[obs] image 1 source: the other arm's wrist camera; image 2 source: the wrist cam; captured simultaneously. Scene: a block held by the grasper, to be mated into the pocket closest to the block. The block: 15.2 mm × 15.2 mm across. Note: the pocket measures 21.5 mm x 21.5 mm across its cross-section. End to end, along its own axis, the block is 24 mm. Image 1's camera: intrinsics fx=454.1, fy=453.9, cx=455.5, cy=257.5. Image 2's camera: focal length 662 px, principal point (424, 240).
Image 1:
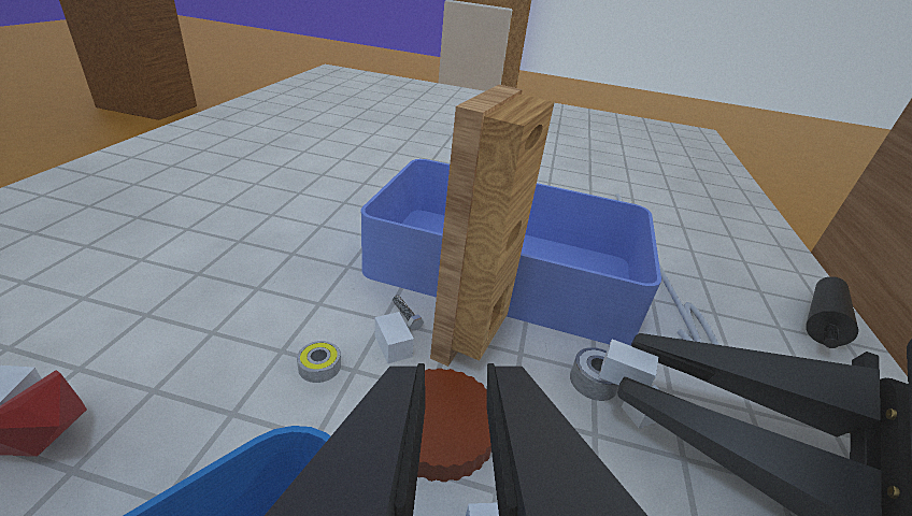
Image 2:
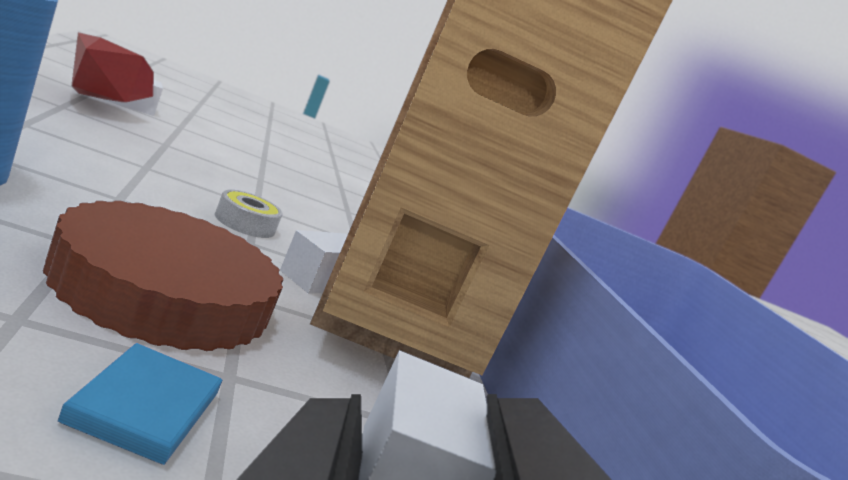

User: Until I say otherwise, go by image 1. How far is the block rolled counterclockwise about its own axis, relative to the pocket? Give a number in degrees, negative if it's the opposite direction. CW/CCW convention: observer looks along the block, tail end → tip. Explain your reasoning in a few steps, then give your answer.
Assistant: Across its tip, its midline runs from (601, 367) to (609, 347)
Matched to the pocket, that would run from (601, 367) to (609, 347)
So it's rolled about 0°
So: 0
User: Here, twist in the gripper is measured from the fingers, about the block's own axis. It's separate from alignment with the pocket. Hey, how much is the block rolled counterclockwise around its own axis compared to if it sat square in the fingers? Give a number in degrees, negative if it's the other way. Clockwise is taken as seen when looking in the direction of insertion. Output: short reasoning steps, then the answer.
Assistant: Across its tip, its midline runs from (601, 367) to (609, 347)
Square in the fingers, that would run from (602, 363) to (608, 352)
So it's rolled about 24° clockwise
So: -24
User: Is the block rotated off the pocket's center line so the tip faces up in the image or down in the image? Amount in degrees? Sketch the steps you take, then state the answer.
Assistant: Tip at (605, 357)
20 mm back along its center line: (643, 372)
If it were straight, that would be at (643, 372)
The difference has a component of 0.0 px up in the image
At about 1.94 px/mm, that's 0.0 / 1.94 = 0.0 mm
Its tail end leans asin(0.0 / 20) = 0° that way
So: 0°
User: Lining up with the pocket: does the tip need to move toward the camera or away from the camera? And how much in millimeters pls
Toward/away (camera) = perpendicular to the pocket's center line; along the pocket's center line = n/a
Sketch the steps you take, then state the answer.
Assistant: Image 1: tip at (605, 357), pocket at (498, 311)
Image 2: tip at (422, 405), pocket at (425, 268)
Let g be the gap along the axis, d the offset away from image 1's camera, and s the offset downward in image 1
s ≈ 2.5 mm
In image 1 it looks 61.5 mm out along the axis: 0.98 g + 0.18 d = 61.5
In image 2 it looks 23.0 mm out along the axis: 0.3 g + 0.87 d + 0.4 s = 23.0
Solving: g = 62.0 mm, d = 3.9 mm
So: 3.9 mm toward
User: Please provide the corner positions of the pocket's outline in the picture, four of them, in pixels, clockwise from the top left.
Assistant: (507, 286), (501, 315), (488, 336), (494, 307)
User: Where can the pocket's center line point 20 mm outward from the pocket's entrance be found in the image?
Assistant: (531, 324)
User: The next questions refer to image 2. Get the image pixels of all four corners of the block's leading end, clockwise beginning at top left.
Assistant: (399, 350), (482, 384), (445, 457), (364, 425)
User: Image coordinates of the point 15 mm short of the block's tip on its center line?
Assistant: (422, 456)
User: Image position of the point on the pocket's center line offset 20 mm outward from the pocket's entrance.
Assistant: (426, 295)
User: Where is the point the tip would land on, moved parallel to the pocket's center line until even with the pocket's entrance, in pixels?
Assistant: (423, 285)
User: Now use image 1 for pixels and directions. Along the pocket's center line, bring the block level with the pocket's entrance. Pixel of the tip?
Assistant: (497, 316)
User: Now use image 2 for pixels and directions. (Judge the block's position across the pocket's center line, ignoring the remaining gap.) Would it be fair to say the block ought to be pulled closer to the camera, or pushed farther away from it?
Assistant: pulled
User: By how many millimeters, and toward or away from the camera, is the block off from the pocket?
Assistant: 4.6 mm away from the camera.
